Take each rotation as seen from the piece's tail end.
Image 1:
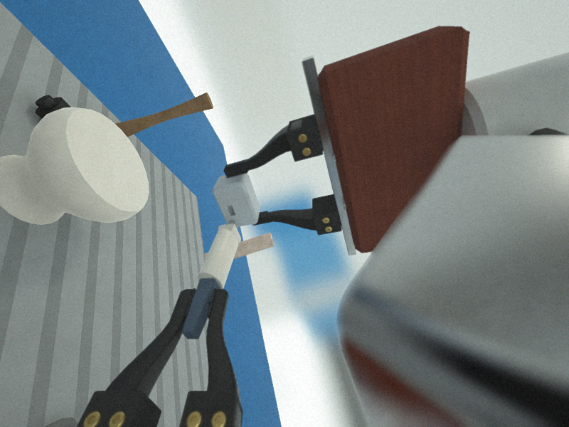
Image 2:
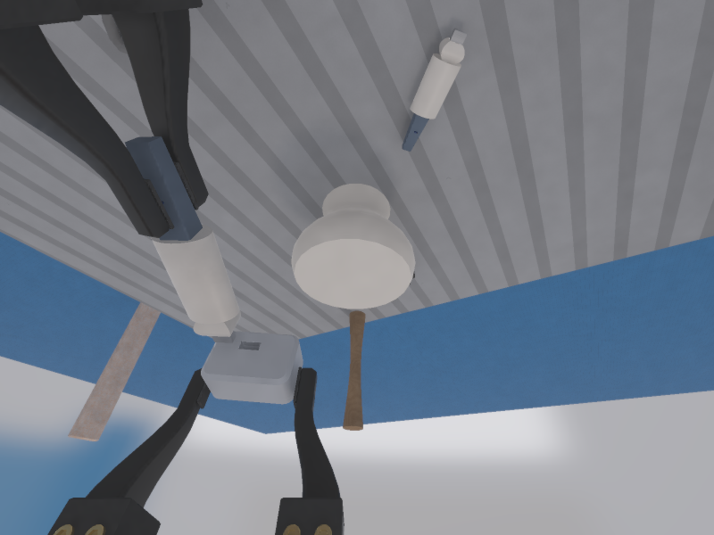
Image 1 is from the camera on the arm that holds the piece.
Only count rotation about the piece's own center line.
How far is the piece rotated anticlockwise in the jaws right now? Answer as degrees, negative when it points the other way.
+13

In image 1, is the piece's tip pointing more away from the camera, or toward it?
away
